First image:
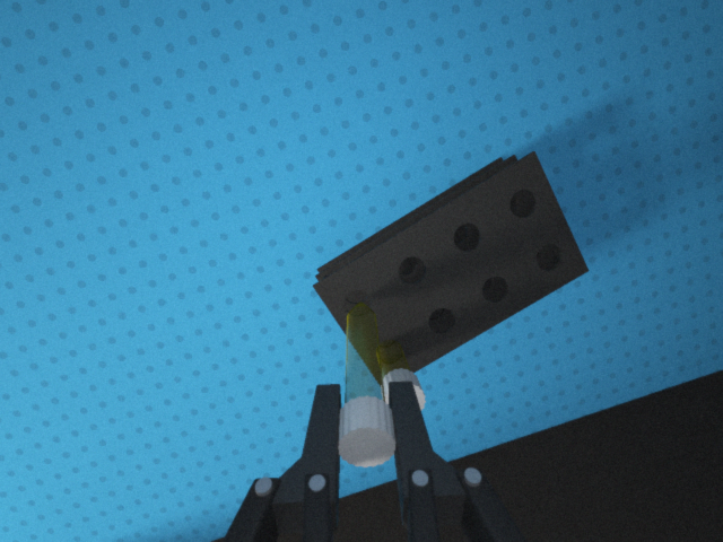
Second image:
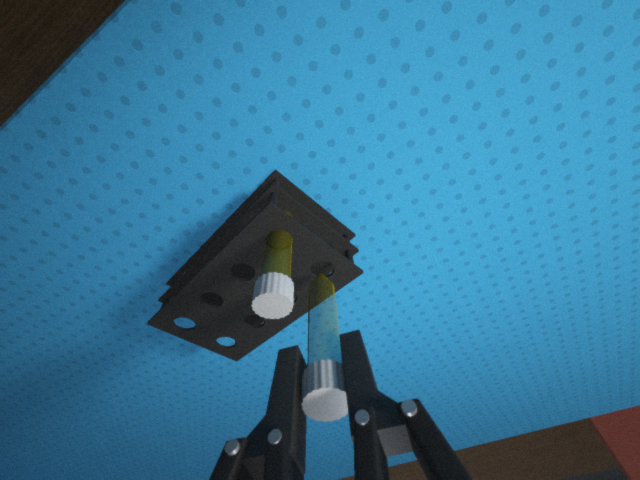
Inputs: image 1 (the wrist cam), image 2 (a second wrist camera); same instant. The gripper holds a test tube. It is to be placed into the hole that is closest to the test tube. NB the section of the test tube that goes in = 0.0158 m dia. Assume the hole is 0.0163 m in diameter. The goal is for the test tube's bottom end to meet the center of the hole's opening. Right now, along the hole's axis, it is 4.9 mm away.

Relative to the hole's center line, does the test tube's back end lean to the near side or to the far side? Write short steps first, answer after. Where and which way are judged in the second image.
If it were straight, the test tube would be seen about 46° from end-on
It's seen about 33° from end-on
Its back end leans 46 - 33 = 13° to the near side, so its leading end points to the far side
Final answer: Near side
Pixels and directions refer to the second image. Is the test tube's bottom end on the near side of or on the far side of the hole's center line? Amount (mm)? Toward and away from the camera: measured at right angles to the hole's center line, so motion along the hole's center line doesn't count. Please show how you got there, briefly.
The second image: leading end at (320, 276), hole at (322, 269)
The first image: leading end at (360, 304), hole at (357, 303)
Let g be the gap along the axis, d the offset away from the second image's camera, and s the offset to the right in the second image
s ≈ -1.3 mm
In the second image it looks 4.1 mm out along the axis: 0.7 g + 0.71 d = 4.1
In the first image it looks 1.2 mm out along the axis: 0.33 g - 0.88 d - 0.33 s = 1.2
Solving: g = 4.9 mm, d = 1.0 mm
Final answer: 1.0 mm to the far side
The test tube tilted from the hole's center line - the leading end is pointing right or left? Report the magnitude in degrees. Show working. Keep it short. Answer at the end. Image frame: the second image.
Leading end at (320, 276)
50 mm back along its center line: (323, 330)
If it were straight, that would be at (324, 345)
The difference has a component of 0.4 px left
At about 1.95 px/mm, that's 0.4 / 1.95 = 0.2 mm
Its back end leans asin(0.2 / 50) = 0° that way
Final answer: 0 degrees
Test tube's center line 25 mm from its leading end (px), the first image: (362, 331)
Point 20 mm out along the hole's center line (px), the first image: (360, 315)
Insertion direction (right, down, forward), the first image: [-0.07, -0.21, 0.97]
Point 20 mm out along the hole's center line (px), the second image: (323, 292)
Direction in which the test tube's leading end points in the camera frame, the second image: [-0.03, -0.42, 0.91]
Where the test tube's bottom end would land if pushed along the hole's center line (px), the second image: (320, 270)
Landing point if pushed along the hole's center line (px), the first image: (360, 302)
